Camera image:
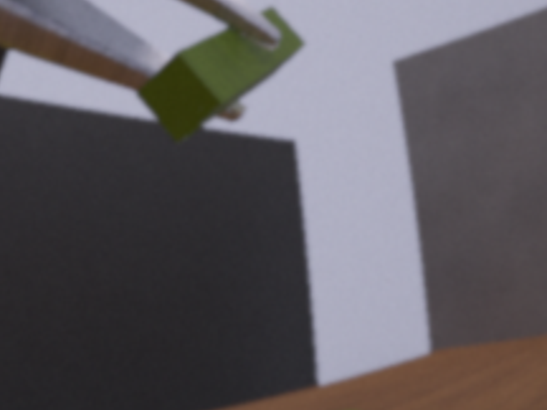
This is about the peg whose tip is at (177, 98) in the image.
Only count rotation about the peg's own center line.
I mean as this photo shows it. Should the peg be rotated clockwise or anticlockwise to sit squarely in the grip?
Anticlockwise
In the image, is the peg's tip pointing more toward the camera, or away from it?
Toward
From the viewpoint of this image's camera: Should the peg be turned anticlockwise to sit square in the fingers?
Yes
